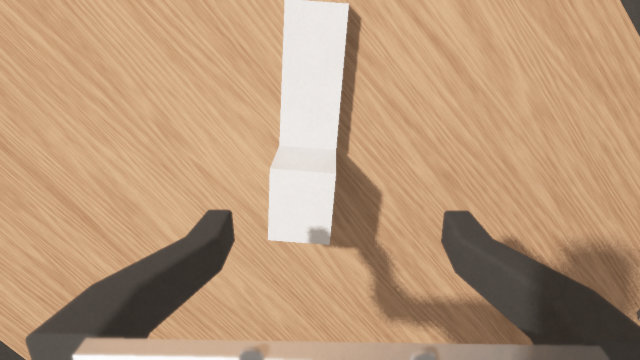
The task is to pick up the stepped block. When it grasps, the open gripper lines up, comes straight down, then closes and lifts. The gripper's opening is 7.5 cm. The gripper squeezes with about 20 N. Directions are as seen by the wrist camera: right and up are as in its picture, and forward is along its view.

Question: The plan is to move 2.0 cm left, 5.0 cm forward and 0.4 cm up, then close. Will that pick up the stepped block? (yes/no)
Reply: no

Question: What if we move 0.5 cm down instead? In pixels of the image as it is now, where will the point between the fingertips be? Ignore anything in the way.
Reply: (337, 239)

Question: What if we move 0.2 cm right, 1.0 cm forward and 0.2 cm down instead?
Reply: (340, 230)

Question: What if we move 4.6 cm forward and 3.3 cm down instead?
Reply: (333, 286)

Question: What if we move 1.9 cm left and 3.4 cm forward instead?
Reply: (291, 218)

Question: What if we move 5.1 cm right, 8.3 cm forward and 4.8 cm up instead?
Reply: (424, 122)

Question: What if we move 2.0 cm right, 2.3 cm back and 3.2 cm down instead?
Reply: (406, 341)

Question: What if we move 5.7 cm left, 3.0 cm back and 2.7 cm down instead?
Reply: (145, 331)

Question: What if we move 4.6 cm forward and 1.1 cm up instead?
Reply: (333, 192)
